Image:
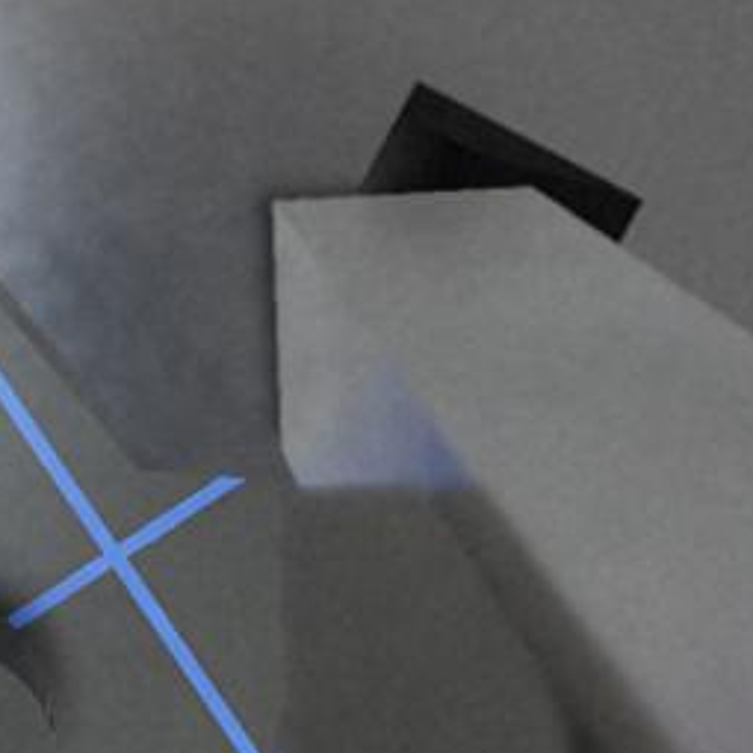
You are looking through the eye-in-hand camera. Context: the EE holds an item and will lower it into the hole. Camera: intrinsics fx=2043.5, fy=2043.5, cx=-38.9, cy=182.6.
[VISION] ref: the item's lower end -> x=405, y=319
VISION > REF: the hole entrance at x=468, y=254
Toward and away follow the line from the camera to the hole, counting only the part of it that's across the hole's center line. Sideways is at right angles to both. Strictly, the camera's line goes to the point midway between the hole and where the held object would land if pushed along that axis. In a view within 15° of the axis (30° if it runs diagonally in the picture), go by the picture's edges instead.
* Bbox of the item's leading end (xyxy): [273, 187, 534, 448]
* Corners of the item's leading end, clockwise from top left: x=273, y=201, x=531, y=187, x=534, y=435, x=282, y=448
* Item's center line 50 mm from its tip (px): x=636, y=602
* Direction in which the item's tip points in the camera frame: [0.02, -0.17, 0.99]
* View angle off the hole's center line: 16°
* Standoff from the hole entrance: 3.0 mm
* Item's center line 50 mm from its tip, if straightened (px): x=681, y=505
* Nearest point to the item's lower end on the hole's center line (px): x=480, y=259
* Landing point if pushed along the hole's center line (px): x=394, y=312
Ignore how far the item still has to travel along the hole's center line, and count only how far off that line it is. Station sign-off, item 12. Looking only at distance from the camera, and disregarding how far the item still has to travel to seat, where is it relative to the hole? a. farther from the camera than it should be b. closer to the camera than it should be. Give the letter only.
b
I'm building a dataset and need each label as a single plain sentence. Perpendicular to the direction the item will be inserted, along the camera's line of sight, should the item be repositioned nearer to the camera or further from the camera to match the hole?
It should be repositioned further from the camera.
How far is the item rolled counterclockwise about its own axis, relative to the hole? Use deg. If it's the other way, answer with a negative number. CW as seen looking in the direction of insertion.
31
